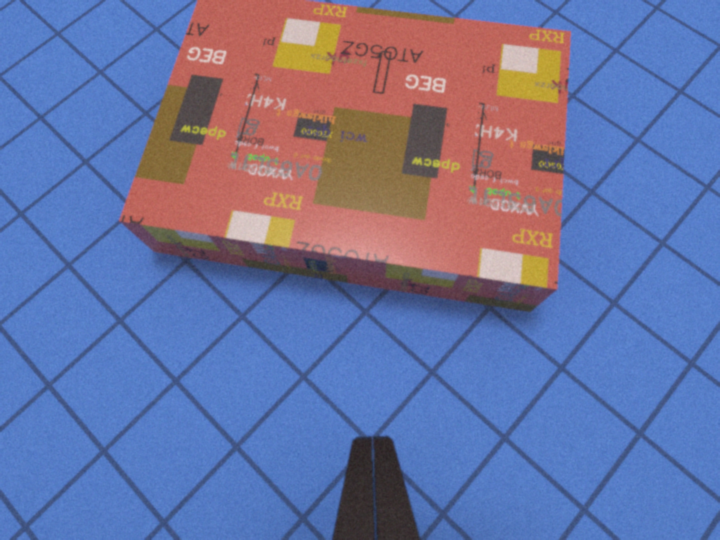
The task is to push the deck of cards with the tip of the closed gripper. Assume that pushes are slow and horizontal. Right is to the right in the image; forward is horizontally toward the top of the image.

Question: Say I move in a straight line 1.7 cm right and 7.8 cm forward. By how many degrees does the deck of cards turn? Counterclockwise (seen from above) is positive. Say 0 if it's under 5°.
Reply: 33
